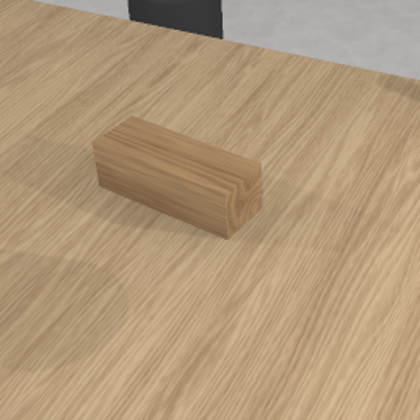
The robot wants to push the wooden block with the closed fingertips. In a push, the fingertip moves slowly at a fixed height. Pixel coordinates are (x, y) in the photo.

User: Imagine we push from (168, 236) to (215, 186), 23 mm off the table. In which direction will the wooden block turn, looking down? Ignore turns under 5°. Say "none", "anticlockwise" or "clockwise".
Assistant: anticlockwise
